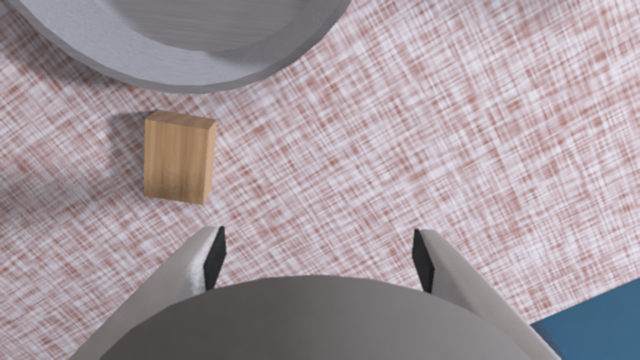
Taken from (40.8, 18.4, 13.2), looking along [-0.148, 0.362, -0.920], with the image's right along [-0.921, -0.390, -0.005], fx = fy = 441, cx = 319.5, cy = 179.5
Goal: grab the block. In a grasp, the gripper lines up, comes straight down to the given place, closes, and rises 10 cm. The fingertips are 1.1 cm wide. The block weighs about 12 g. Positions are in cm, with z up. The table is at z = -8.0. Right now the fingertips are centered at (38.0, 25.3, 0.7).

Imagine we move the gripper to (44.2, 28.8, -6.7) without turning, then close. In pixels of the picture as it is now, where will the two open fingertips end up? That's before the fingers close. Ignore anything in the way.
(112, 174) and (237, 176)

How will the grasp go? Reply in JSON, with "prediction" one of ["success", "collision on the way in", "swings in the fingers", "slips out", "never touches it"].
{"prediction": "success"}
